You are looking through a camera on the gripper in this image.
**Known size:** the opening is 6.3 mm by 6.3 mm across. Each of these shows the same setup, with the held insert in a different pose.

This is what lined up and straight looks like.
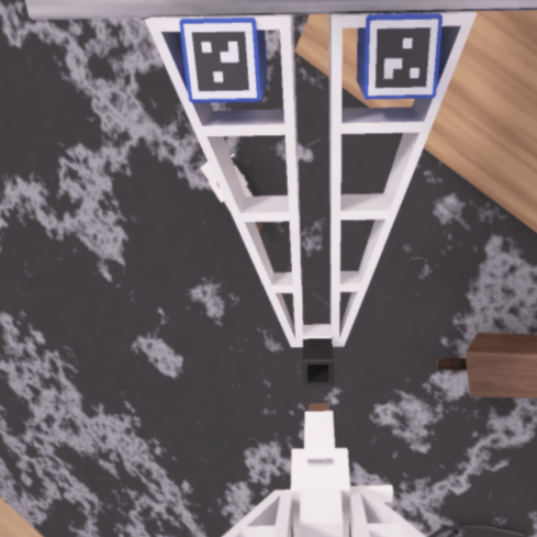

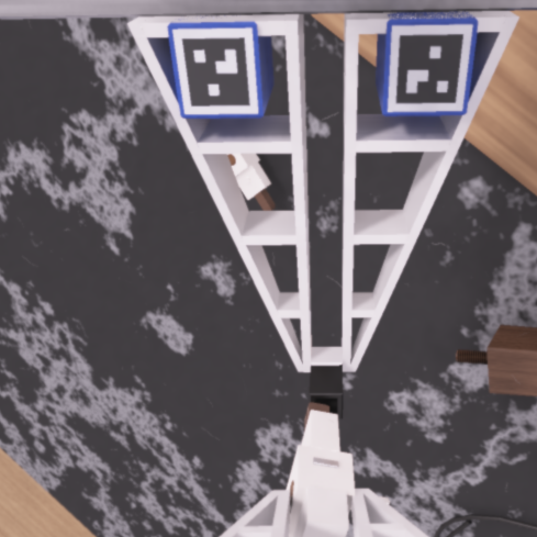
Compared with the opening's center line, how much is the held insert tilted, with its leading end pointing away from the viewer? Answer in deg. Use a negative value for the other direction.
+4.5

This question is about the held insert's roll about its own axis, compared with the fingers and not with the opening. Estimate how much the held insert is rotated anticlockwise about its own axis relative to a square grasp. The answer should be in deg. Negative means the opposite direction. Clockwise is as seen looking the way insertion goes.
-13.8

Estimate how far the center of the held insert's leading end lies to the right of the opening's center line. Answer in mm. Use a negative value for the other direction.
-2.5

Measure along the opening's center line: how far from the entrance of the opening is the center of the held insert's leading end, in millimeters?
0.8 mm

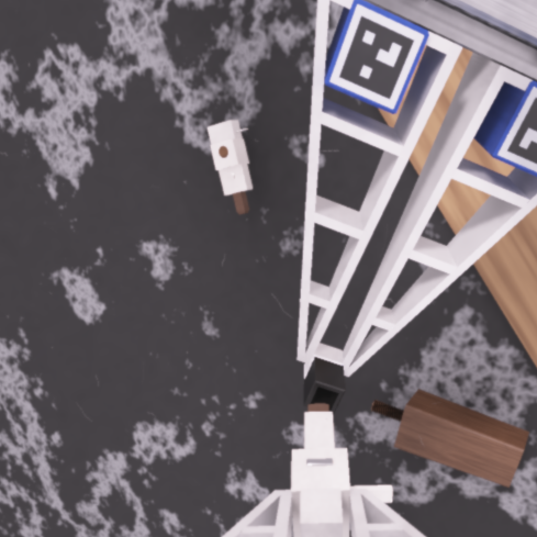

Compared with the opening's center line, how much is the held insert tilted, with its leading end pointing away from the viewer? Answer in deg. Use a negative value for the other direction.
+0.2

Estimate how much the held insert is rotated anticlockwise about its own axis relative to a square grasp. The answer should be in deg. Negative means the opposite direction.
0.0

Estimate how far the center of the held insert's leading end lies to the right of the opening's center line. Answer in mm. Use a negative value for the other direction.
-1.8

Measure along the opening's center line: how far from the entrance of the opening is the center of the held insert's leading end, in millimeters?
5.9 mm

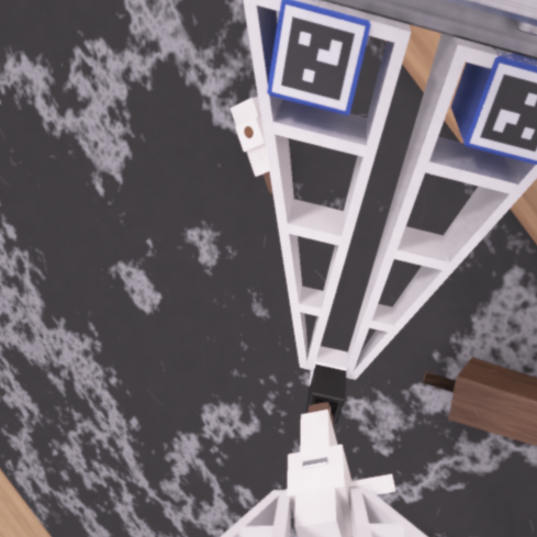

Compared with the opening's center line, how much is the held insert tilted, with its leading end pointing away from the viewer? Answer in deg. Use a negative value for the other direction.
+5.1

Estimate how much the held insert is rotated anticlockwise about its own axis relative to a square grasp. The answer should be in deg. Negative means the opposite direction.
+12.0

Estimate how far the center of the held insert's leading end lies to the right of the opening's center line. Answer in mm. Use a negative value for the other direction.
-1.1

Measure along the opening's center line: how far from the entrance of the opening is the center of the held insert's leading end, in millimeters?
0.4 mm

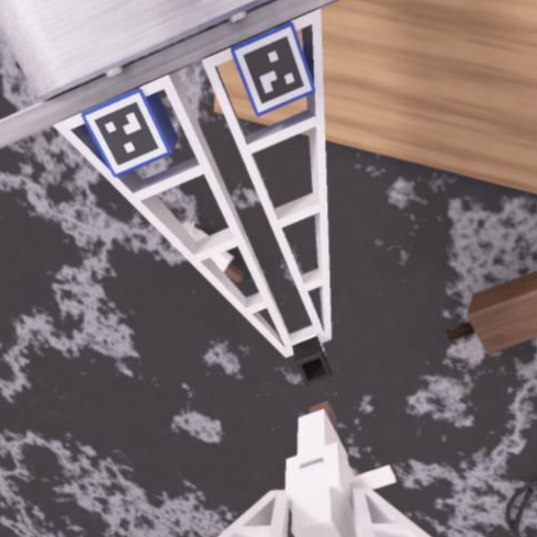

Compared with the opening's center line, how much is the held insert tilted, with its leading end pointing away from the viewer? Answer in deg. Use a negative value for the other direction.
-3.4

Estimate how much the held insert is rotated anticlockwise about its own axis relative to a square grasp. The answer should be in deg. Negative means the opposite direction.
+22.2

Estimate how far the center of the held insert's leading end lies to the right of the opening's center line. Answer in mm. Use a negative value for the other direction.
-0.4

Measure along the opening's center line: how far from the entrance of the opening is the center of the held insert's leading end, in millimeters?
29.9 mm

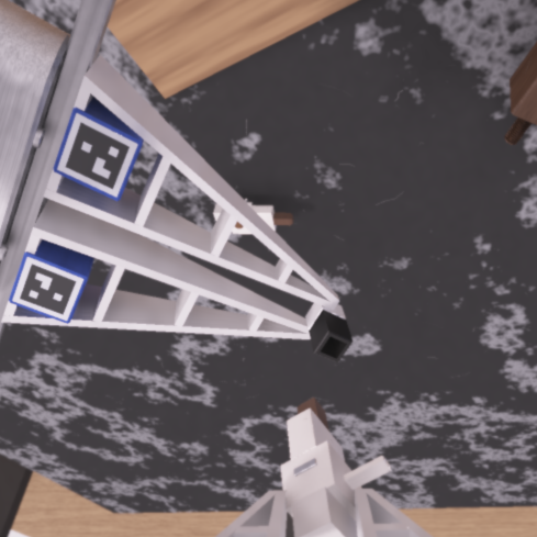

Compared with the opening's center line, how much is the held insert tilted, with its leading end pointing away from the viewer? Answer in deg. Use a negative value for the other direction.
+2.4

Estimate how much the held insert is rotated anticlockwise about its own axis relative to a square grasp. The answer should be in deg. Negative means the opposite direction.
+30.4

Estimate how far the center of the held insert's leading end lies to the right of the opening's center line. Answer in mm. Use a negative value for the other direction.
-10.4

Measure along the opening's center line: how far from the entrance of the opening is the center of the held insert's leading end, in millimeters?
30.3 mm

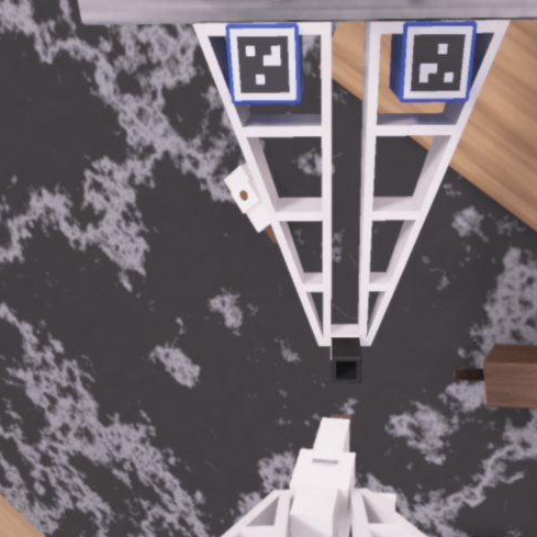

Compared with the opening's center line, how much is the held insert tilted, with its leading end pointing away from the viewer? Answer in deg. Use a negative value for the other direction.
+4.1

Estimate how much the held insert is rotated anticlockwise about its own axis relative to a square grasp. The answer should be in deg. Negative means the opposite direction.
-0.4

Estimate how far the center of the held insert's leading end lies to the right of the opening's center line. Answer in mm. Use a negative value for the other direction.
-2.1

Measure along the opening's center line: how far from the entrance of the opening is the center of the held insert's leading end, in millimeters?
22.8 mm

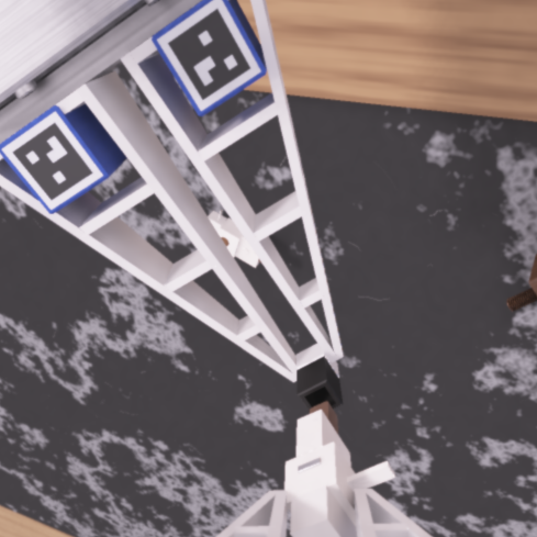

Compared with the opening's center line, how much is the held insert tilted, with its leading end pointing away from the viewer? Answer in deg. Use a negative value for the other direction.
-1.2

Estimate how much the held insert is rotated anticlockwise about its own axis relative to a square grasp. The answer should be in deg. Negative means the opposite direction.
+27.1

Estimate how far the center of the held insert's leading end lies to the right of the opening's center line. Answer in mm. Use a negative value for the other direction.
+0.6

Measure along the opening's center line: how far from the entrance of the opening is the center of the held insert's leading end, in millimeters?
0.2 mm
